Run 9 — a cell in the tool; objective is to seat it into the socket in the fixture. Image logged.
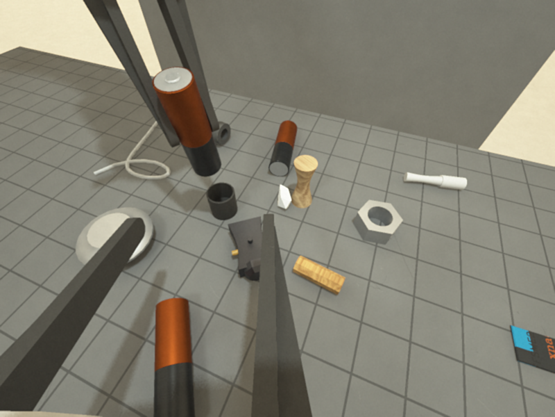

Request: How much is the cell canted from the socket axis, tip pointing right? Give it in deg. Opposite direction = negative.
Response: 4

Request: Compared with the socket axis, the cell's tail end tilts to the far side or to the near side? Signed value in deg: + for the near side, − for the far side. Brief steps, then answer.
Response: Tip at (207, 165)
50 mm back along its center line: (185, 110)
If it were straight, that would be at (189, 102)
The difference has a component of 6.7 px to the near side
At about 0.92 px/mm, that's 6.7 / 0.92 = 7.3 mm
Its tail end leans asin(7.3 / 50) = 8° that way, so its tip points to the far side
=> 8

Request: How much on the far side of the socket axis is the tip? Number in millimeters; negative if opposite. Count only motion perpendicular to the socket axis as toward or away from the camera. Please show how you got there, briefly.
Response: Tip at (207, 165), socket at (220, 192)
Gap along the axis ≈ 34.8 mm
Pushed straight in, it lands at (215, 196)
Its miss has a component of 2.8 px to the near side
Scale that way ≈ 0.87 px/mm
Offset = 2.8 / 0.87 = 3.2 mm
=> -3.2

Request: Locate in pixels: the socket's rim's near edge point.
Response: (222, 201)

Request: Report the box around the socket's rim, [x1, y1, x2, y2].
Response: [207, 183, 233, 201]

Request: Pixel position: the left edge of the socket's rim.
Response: (207, 195)

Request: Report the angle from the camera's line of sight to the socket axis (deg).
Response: 43°

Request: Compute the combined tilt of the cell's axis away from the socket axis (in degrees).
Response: 9°
